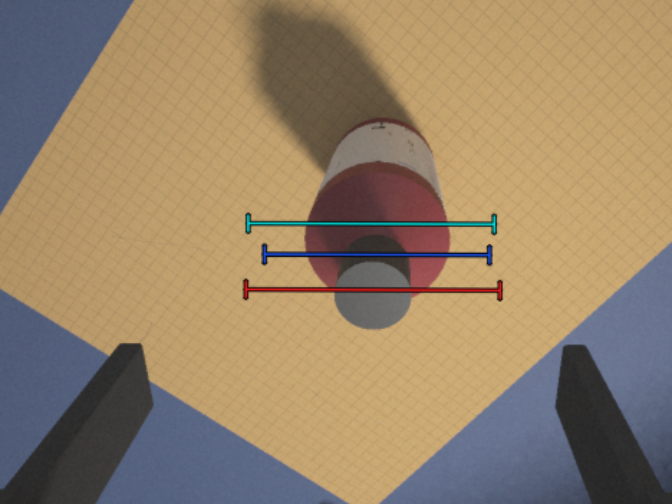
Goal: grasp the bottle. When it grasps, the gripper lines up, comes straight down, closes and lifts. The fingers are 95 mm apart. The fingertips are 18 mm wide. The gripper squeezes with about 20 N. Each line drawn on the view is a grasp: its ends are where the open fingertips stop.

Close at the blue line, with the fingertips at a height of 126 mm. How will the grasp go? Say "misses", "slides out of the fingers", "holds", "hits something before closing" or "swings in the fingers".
holds
